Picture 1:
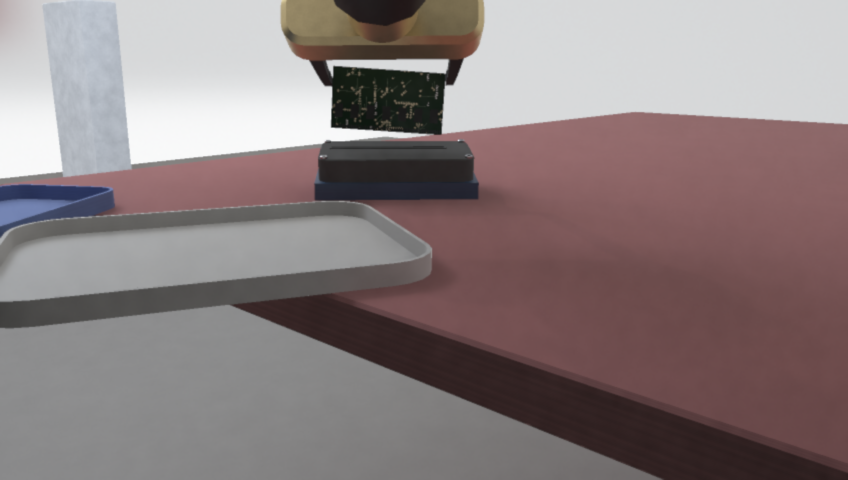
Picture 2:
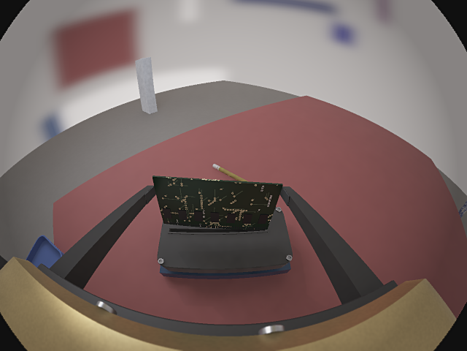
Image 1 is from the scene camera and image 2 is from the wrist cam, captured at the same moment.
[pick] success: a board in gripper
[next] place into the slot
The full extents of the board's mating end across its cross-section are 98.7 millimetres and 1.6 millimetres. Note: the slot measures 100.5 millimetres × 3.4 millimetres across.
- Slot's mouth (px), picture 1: (388, 146)
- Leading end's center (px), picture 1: (386, 131)
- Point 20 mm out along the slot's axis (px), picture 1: (387, 124)
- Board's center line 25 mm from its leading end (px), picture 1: (387, 103)
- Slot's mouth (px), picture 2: (217, 230)
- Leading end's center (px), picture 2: (215, 227)
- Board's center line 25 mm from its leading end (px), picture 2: (215, 208)
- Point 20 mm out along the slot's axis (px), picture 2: (216, 221)
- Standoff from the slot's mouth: 14.7 mm
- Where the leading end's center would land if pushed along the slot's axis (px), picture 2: (215, 233)
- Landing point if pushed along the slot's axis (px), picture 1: (386, 147)

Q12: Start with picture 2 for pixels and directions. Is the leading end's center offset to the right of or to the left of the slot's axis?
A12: Left

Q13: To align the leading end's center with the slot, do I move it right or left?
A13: Right

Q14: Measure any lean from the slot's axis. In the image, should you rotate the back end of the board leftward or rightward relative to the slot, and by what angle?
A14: Leftward, 4.9°

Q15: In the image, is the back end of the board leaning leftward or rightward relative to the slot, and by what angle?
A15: Rightward, 4.9°

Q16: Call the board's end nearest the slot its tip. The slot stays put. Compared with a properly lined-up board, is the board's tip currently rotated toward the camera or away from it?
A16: The tip is rotated 12.9° toward the camera.

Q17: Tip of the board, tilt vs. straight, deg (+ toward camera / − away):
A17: 12.9°

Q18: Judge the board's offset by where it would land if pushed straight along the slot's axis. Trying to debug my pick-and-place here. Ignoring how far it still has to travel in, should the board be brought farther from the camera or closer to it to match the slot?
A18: Farther

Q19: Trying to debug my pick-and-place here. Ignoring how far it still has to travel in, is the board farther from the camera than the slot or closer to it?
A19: Closer

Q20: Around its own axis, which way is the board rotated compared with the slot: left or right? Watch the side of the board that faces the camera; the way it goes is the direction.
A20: Left

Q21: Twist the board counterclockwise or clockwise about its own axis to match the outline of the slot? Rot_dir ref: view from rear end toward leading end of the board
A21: Counterclockwise
